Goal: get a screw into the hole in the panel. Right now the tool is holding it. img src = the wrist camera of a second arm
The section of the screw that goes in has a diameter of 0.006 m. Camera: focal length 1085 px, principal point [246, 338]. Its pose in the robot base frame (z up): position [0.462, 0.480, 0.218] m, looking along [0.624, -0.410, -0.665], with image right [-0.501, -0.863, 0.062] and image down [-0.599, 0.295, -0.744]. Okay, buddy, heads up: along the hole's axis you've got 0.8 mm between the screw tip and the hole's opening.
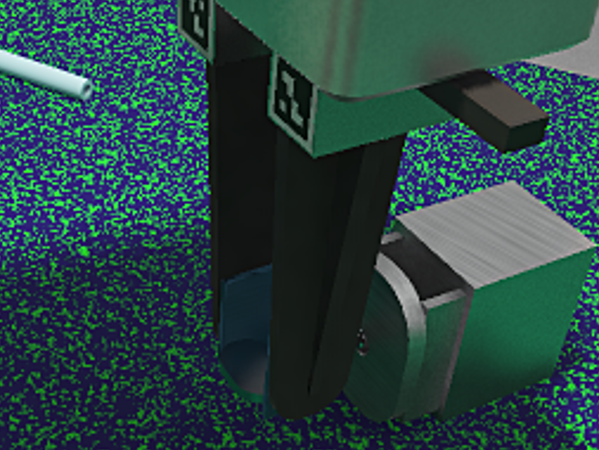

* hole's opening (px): [361, 343]
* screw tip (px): [360, 336]
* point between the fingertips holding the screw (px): [276, 376]
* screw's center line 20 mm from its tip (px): [296, 357]
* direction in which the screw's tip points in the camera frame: [0.88, -0.27, 0.39]
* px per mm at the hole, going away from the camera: 1.8
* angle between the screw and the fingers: 90°
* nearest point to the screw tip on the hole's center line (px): [358, 344]
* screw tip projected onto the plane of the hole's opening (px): [362, 335]
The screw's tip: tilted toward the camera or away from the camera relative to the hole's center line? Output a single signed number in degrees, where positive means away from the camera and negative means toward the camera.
-1
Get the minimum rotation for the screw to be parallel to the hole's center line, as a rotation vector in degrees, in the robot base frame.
[0, 0, 2]
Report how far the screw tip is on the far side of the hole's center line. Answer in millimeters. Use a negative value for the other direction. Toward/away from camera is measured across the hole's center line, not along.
-2
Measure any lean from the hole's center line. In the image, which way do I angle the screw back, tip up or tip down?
Tip up
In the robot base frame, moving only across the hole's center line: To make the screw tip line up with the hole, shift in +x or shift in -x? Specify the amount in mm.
0 mm
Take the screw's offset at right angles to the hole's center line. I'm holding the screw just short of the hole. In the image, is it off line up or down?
up
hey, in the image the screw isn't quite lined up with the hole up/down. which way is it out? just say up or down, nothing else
up
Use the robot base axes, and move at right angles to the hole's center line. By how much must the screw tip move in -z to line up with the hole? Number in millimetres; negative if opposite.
3
